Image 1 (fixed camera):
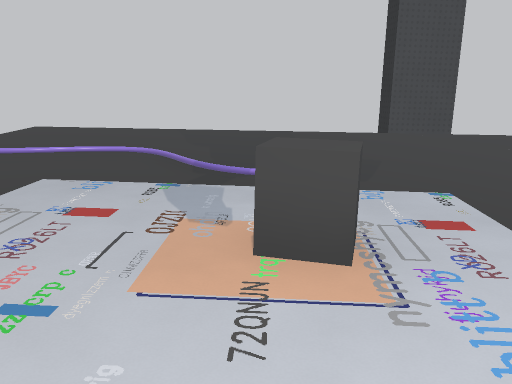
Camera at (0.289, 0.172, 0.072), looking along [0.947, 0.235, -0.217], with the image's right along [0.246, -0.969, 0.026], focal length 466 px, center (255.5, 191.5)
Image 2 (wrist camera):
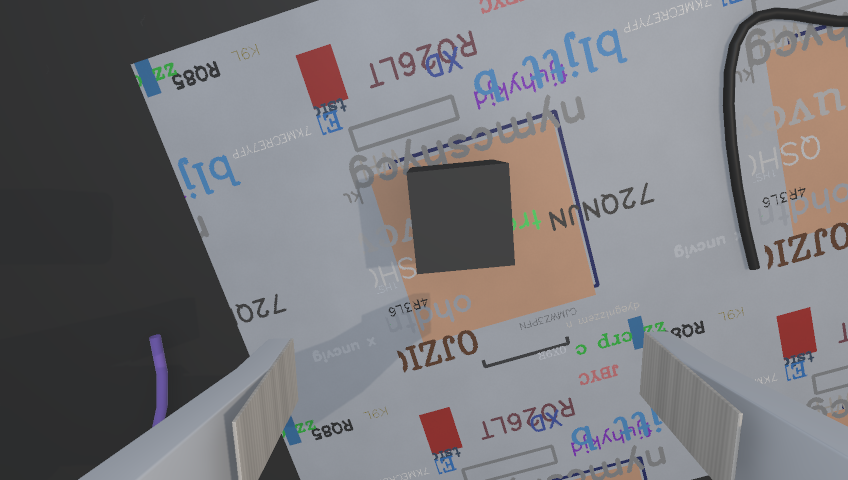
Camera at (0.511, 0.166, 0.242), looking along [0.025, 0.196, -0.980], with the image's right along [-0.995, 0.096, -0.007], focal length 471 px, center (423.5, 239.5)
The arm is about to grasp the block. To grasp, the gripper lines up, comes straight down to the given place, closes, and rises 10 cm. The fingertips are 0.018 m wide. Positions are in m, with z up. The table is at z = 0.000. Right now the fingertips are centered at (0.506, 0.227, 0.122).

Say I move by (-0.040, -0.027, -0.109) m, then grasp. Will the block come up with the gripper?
No
